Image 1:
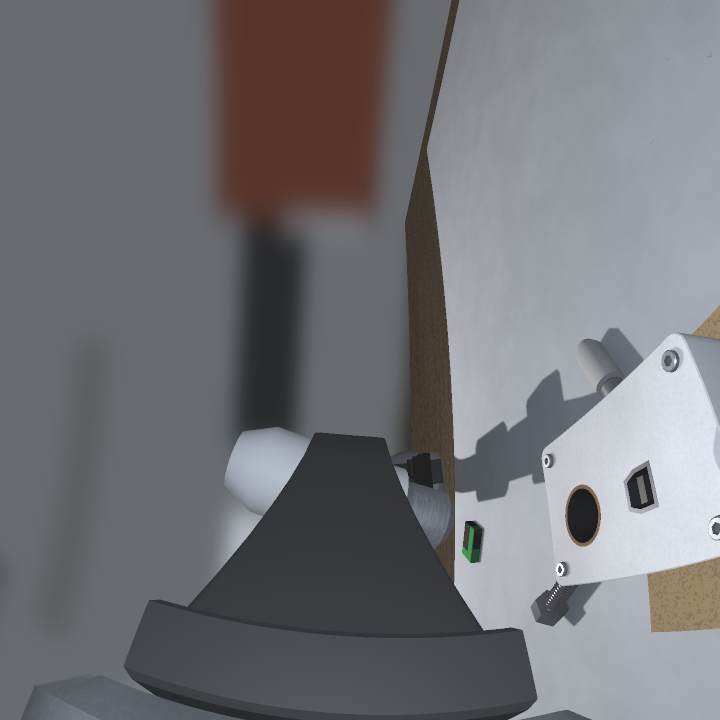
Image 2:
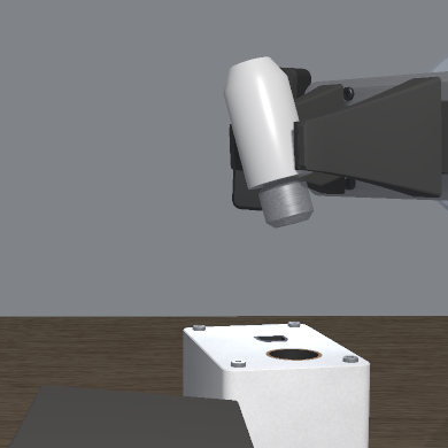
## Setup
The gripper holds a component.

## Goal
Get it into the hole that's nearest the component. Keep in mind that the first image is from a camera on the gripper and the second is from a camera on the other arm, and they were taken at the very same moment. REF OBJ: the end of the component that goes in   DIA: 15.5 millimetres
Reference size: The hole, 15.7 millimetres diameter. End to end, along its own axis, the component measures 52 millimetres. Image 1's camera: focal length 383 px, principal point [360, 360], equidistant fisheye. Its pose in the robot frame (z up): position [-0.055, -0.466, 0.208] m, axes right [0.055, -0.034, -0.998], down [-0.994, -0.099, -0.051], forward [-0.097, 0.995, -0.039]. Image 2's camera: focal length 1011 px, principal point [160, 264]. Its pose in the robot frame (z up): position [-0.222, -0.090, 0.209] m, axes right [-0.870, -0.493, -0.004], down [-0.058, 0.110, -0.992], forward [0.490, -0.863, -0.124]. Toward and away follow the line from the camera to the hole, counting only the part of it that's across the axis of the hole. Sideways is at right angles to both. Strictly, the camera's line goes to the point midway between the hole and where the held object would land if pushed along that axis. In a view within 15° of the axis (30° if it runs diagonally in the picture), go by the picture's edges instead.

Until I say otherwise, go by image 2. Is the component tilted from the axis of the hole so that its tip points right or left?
right
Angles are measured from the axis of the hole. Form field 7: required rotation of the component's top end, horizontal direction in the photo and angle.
Right, 15°
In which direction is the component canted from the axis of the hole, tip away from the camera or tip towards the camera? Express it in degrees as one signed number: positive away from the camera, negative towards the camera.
-6
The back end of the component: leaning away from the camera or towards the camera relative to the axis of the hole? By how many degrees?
away, 6°
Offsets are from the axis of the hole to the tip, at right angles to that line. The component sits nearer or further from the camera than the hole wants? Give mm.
Further, 1.1 mm.
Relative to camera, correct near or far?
Near
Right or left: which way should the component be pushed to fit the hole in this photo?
It should be pushed to the right.
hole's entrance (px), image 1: [581, 515]
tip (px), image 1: [444, 523]
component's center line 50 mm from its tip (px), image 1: [243, 461]
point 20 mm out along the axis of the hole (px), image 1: [520, 522]
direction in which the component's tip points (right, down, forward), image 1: [0.94, 0.33, 0.06]
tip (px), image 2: [291, 223]
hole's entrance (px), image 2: [293, 354]
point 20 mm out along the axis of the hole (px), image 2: [294, 292]
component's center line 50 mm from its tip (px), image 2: [251, 70]
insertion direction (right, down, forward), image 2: [0.00, 0.99, 0.12]
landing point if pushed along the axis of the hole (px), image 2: [290, 353]
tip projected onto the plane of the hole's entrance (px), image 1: [584, 511]
